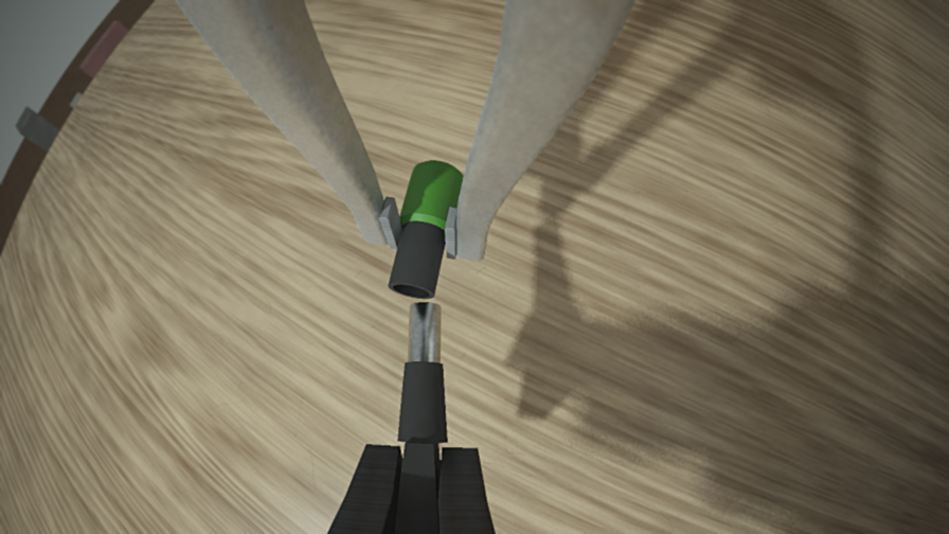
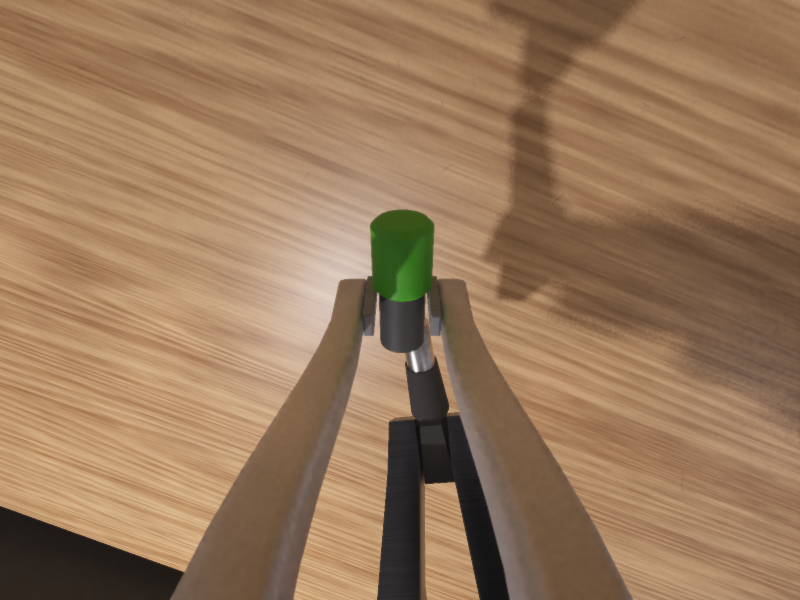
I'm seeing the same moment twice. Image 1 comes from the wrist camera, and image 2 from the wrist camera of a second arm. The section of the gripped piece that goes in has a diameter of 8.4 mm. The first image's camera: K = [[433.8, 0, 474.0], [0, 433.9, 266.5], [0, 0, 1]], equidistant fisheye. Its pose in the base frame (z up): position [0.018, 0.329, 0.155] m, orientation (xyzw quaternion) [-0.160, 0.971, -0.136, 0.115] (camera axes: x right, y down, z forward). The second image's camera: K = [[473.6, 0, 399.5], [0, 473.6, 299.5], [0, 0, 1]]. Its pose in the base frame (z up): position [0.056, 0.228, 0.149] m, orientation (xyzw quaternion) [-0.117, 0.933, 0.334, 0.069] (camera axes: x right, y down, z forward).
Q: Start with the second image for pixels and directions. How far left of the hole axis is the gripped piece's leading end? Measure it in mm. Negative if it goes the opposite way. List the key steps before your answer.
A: Tip at (413, 322), hole at (402, 339)
Gap along the axis ≈ 0.8 mm
Pushed straight in, it lands at (413, 320)
Its miss has a component of 10.9 px right
Scale that way ≈ 3.66 px/mm
Offset = 10.9 / 3.66 = 3.0 mm
=> -3.0

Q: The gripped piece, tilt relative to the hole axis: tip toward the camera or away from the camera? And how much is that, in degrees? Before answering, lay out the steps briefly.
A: Tip at (413, 322)
50 mm back along its center line: (436, 438)
If it were straight, that would be at (411, 441)
The difference has a component of 1.5 px away from the camera
At about 2.36 px/mm, that's 1.5 / 2.36 = 0.6 mm
Its back end leans asin(0.6 / 50) = 1° that way, so its tip points toward the camera
=> 1 deg toward

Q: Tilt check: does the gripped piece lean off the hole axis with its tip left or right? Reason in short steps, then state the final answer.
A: Tip at (413, 322)
50 mm back along its center line: (436, 438)
If it were straight, that would be at (411, 441)
The difference has a component of 25.0 px right
At about 2.94 px/mm, that's 25.0 / 2.94 = 8.5 mm
Its back end leans asin(8.5 / 50) = 10° that way, so its tip points left
=> left

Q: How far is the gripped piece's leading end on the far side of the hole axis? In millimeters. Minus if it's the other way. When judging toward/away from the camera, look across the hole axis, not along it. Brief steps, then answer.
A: The second image: tip at (413, 322), hole at (402, 339)
The first image: tip at (425, 306), hole at (411, 291)
Let g be the gap along the axis, d the offset away from the second image's camera, and s the offset to the right in the second image
s ≈ 3.0 mm
In the second image it looks -4.6 mm out along the axis: 0.78 g - 0.62 d + 0.01 s = -4.6
In the first image it looks 2.9 mm out along the axis: 0.96 g + 0.26 d - 0.05 s = 2.9
Solving: g = 0.9 mm, d = 8.6 mm
=> 8.6

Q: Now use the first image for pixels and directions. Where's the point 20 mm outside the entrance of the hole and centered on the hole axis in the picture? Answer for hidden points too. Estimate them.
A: (393, 372)

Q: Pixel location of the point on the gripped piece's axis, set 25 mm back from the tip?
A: (423, 403)

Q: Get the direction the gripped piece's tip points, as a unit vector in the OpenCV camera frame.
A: [0.00, -0.94, 0.34]

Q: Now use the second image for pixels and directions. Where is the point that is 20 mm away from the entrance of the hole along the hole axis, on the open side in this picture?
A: (402, 393)

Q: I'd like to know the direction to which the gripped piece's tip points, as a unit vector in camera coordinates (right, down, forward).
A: [-0.17, -0.81, -0.55]

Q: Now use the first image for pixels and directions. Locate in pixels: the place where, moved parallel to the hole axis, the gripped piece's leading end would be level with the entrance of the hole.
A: (426, 302)
